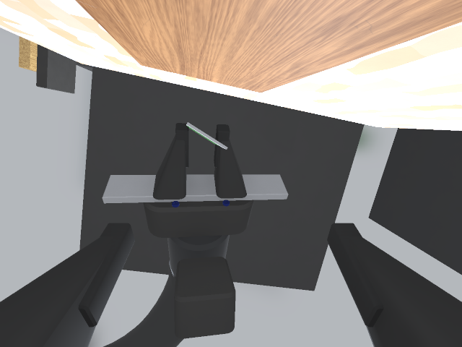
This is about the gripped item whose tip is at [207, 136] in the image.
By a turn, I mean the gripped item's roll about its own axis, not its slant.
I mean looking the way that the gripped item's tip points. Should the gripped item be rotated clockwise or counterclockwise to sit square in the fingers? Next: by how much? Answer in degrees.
Clockwise, 31°
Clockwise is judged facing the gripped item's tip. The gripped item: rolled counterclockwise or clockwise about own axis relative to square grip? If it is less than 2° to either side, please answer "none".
Clockwise
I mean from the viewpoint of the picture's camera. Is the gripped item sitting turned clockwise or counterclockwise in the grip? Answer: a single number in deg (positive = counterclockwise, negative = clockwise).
-31
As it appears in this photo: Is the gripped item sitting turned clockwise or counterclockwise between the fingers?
Clockwise
